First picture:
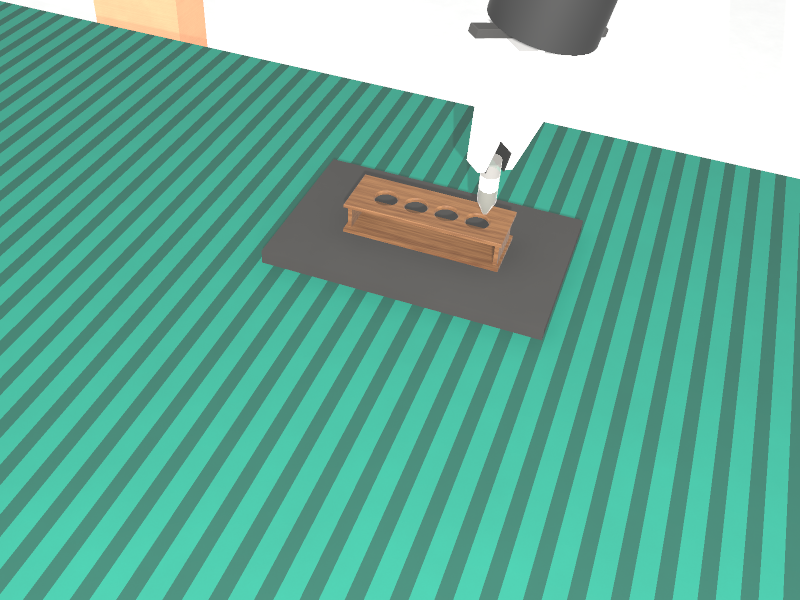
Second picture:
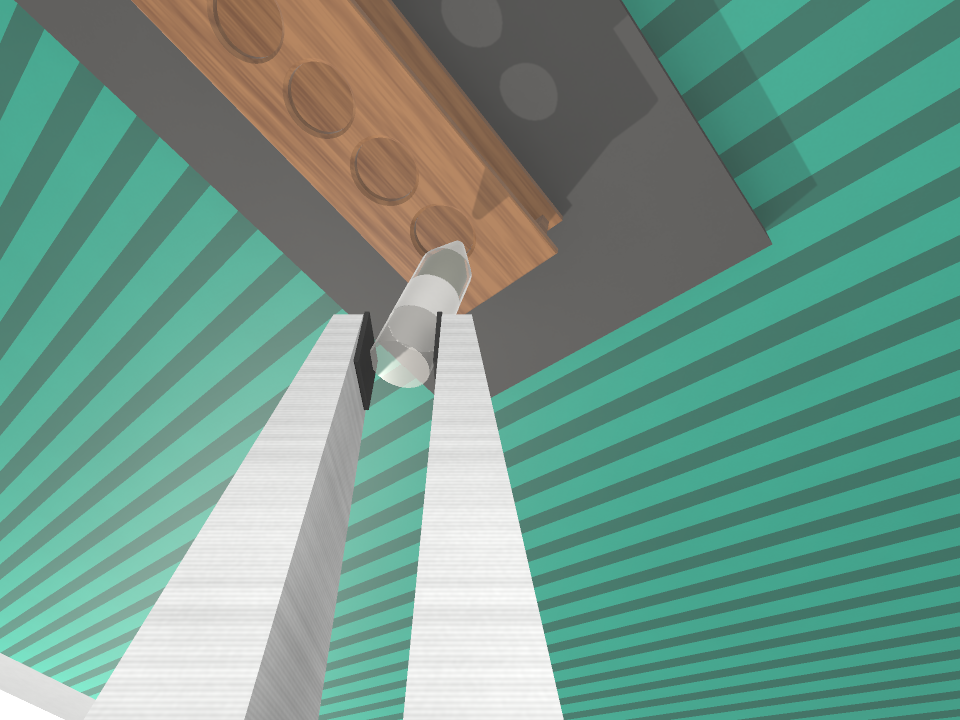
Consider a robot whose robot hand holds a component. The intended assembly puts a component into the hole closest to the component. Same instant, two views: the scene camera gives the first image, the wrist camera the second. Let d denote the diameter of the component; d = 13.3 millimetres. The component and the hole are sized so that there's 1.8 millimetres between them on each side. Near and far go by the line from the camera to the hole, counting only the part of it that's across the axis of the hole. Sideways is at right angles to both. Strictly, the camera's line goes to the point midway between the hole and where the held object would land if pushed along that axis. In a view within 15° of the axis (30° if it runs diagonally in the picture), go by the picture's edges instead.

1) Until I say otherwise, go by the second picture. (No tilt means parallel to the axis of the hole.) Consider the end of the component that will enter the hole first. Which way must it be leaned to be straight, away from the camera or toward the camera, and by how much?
Away from the camera, 6°

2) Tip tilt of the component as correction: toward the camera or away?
As correction, the tip should be tilted 6° away from the camera.

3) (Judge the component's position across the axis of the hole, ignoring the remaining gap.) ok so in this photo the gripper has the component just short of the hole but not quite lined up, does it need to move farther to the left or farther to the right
farther to the left
